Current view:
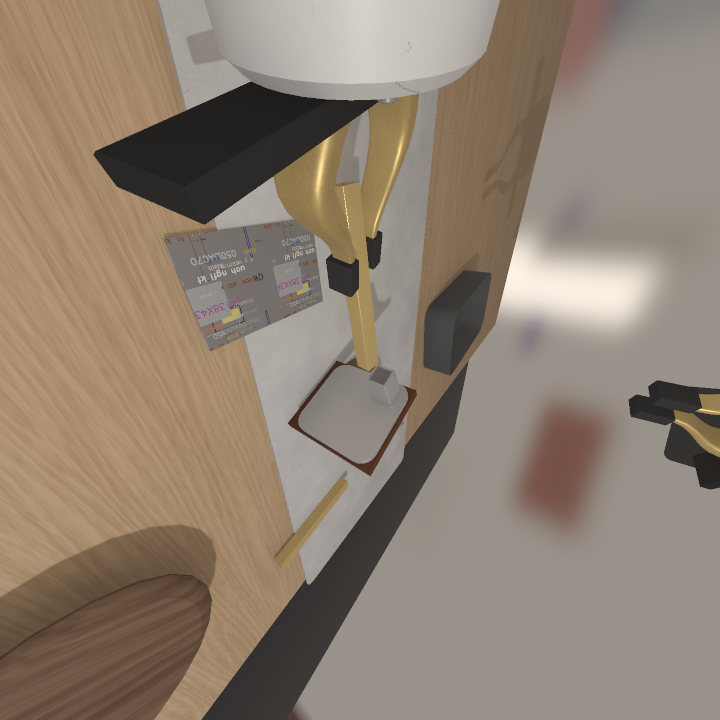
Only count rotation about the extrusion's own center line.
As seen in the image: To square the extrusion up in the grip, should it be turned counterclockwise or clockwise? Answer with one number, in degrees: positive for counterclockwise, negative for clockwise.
11
